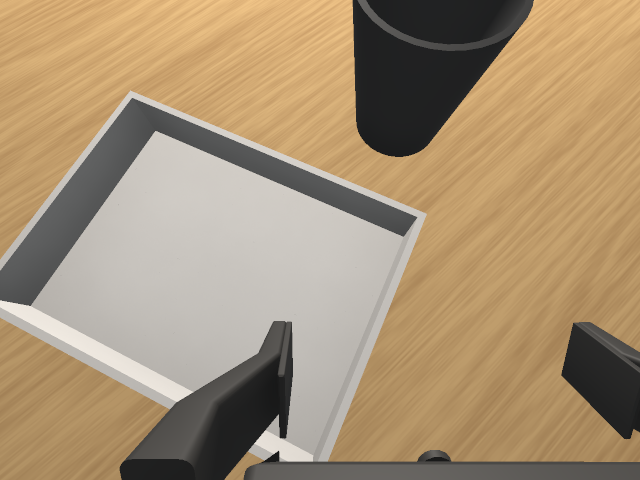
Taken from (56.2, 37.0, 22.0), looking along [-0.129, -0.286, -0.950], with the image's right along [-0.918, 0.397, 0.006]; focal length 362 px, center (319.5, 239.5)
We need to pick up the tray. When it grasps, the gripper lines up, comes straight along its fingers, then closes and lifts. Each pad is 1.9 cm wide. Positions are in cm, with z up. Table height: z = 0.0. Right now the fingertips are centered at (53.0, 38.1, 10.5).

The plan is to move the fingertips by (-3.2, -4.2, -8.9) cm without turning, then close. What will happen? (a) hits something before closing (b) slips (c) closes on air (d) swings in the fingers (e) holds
e

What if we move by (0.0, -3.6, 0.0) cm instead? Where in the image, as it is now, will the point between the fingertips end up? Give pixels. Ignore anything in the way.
(376, 243)

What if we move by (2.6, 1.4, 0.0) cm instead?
(372, 433)

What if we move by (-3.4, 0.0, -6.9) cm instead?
(449, 324)

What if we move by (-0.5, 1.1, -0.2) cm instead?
(461, 375)

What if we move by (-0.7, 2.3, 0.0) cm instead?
(489, 415)

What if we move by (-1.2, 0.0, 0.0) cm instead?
(464, 332)

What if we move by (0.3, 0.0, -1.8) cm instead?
(407, 353)

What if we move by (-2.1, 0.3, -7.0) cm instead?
(427, 341)
